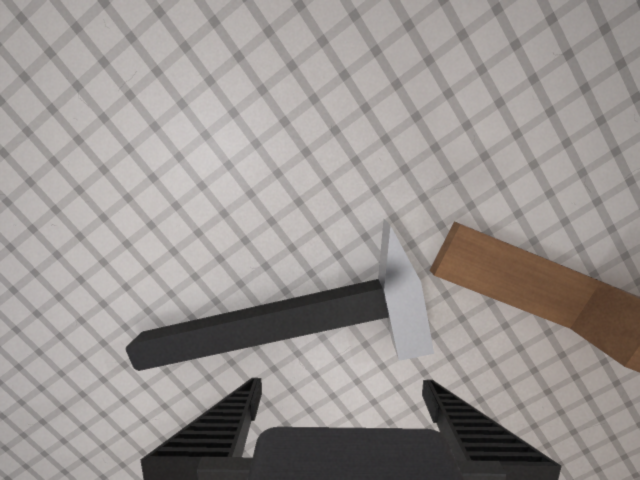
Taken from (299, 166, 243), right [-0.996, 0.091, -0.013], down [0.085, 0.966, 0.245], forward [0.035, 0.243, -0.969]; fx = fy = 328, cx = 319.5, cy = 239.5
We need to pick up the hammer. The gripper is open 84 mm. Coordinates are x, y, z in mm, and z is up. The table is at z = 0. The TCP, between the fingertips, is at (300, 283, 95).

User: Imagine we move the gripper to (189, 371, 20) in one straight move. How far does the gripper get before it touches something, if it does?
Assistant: All the way

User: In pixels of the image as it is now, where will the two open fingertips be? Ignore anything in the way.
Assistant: (431, 406) and (537, 408)

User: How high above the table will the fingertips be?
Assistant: 20 mm

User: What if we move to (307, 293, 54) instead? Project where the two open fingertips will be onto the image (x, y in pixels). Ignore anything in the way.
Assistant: (264, 357) and (393, 358)

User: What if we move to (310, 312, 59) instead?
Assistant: (263, 388) and (392, 389)

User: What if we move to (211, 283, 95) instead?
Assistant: (431, 373) and (595, 375)

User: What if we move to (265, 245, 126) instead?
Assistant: (321, 350) and (532, 352)

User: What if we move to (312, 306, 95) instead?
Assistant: (245, 423) and (399, 425)

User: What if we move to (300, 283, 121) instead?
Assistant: (251, 424) and (439, 427)

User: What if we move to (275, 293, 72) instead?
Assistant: (312, 372) and (454, 374)

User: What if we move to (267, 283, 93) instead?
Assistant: (324, 378) and (484, 380)
